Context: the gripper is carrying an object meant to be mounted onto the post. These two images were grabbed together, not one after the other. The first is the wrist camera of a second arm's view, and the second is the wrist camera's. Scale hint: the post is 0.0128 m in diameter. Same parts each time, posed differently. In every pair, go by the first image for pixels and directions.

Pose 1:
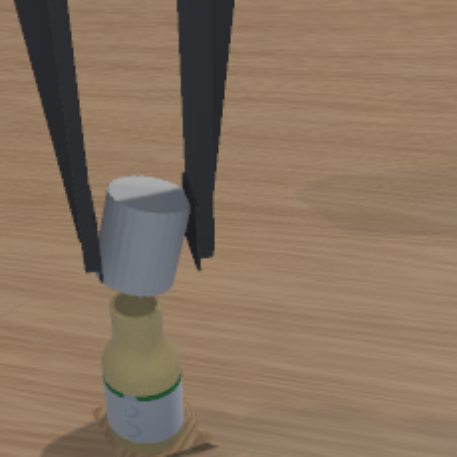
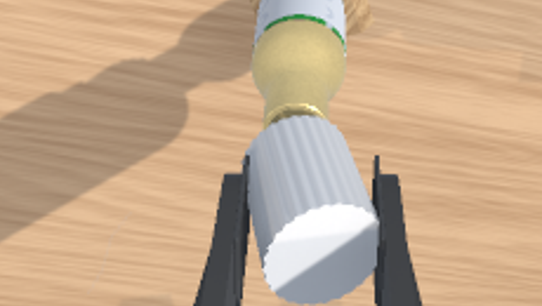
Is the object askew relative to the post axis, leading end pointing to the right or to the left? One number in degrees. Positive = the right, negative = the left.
-14
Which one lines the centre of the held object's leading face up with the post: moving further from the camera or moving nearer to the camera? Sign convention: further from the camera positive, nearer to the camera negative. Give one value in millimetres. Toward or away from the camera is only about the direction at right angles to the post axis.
-0.6
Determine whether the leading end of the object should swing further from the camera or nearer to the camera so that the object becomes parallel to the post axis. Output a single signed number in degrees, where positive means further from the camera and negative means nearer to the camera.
+5

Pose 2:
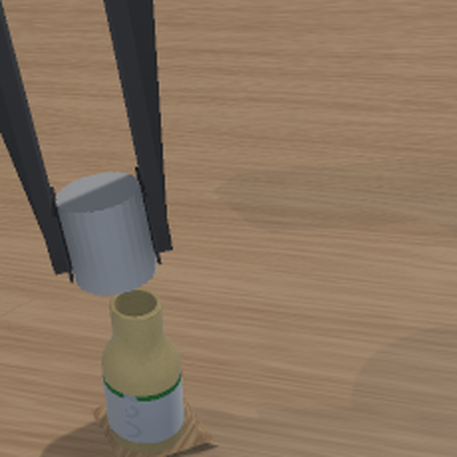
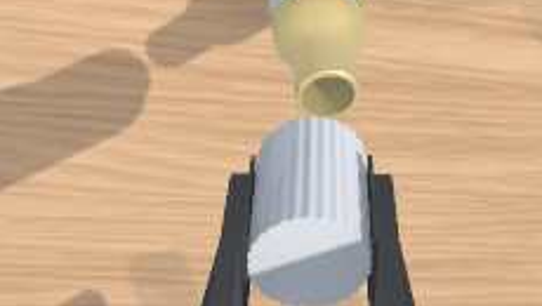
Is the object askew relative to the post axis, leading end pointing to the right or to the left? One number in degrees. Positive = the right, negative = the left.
+6
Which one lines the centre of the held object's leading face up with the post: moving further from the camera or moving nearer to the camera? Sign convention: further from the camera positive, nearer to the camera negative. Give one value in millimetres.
+3.1
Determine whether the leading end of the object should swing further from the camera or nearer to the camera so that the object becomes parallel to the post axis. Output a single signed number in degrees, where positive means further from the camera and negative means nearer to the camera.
+5

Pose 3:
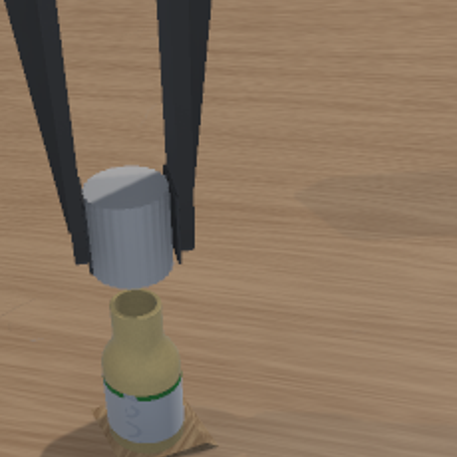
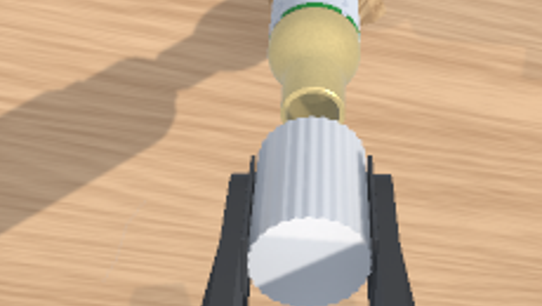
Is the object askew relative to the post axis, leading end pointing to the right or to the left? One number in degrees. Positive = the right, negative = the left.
0
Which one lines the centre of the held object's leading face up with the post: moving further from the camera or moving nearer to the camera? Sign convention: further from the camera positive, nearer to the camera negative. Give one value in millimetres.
0.0
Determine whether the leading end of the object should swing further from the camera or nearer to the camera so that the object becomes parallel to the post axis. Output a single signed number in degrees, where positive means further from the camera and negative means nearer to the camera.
0

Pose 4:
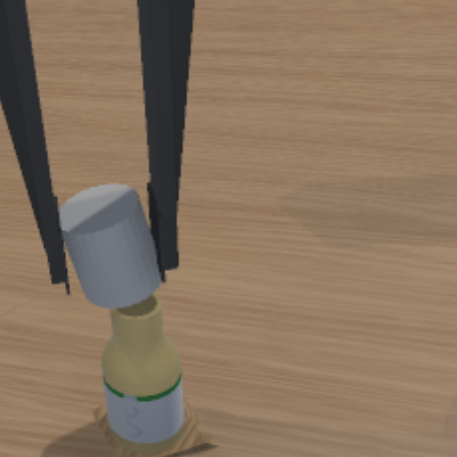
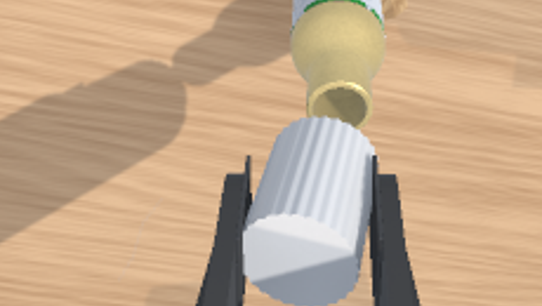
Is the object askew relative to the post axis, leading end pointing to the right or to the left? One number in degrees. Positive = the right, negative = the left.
+11
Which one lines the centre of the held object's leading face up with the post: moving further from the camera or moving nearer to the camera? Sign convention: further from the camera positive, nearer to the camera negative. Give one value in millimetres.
+3.4
